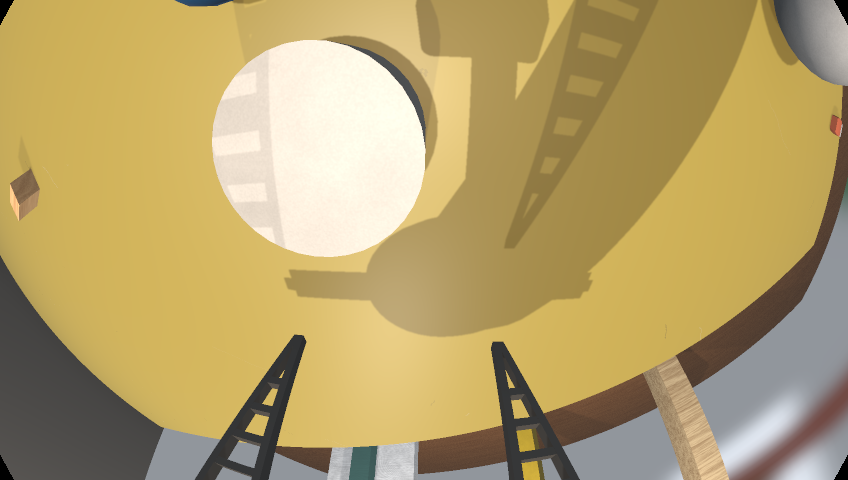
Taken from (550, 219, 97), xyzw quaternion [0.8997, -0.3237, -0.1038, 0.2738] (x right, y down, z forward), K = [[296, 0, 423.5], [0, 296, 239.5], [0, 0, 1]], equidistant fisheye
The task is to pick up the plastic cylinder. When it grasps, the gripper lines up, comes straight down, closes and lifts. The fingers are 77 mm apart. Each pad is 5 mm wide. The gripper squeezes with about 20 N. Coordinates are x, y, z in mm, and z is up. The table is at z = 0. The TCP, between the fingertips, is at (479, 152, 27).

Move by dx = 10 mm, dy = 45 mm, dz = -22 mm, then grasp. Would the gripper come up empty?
Yes.
